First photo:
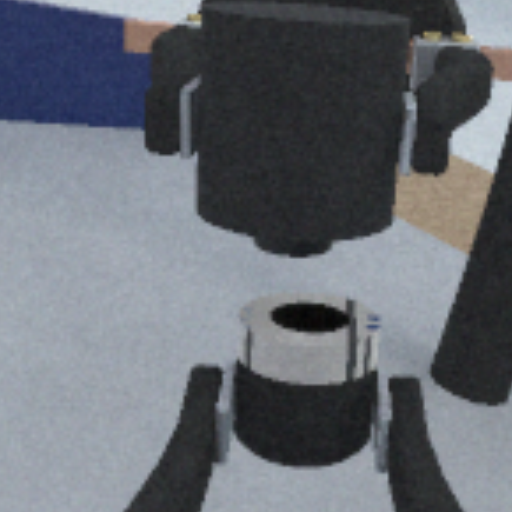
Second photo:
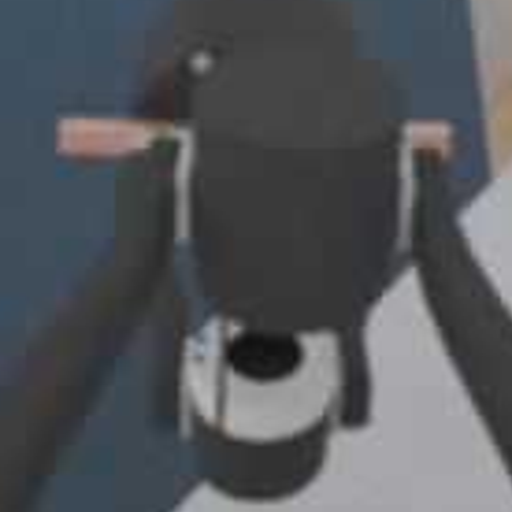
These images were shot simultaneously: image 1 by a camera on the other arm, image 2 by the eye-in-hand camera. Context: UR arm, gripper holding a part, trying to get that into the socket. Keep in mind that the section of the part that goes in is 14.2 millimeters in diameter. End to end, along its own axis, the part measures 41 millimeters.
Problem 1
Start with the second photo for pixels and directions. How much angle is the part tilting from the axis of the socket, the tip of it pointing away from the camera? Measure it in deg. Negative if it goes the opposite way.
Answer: 0
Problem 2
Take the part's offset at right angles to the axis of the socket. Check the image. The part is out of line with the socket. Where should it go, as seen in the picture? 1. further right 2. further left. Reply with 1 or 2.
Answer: 2
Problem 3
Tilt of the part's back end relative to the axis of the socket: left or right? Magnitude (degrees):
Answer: 0°
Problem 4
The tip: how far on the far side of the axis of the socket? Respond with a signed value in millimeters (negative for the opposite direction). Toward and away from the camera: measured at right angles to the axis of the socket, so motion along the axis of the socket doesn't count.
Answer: 0
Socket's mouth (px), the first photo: (309, 317)
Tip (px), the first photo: (293, 245)
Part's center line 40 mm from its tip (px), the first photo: (306, 15)
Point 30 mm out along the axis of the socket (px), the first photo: (320, 154)
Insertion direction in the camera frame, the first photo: [-0.07, 0.96, 0.27]
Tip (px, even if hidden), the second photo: (289, 294)
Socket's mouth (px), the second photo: (264, 353)
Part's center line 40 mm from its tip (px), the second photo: (300, 94)
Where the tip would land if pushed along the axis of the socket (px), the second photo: (285, 353)
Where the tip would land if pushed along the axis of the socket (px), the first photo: (288, 315)
